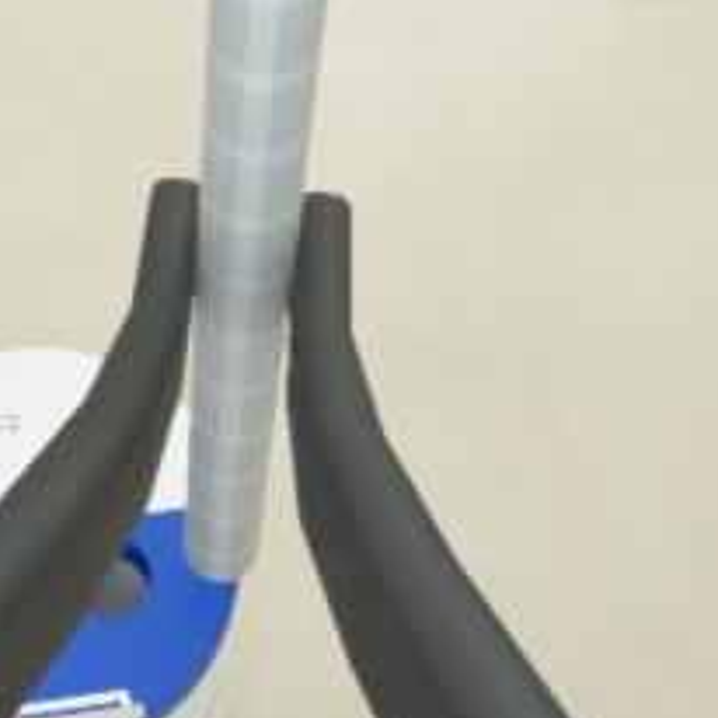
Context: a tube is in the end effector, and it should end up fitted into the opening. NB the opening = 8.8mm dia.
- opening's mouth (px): (109, 577)
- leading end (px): (221, 545)
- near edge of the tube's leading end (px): (218, 581)
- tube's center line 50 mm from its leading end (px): (243, 287)
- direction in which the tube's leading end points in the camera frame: [0.05, 0.63, 0.77]
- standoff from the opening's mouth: 6.9 mm
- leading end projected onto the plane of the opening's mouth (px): (217, 570)

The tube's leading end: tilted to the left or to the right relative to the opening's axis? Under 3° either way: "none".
none

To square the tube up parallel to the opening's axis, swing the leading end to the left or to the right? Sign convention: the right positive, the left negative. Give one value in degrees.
-1.7

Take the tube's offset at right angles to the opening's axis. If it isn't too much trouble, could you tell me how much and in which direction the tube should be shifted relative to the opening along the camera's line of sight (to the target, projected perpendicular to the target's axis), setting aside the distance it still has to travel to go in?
2.2 mm toward the camera

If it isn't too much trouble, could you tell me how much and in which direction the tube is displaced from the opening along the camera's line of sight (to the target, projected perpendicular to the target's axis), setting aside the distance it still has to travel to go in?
2.2 mm away from the camera
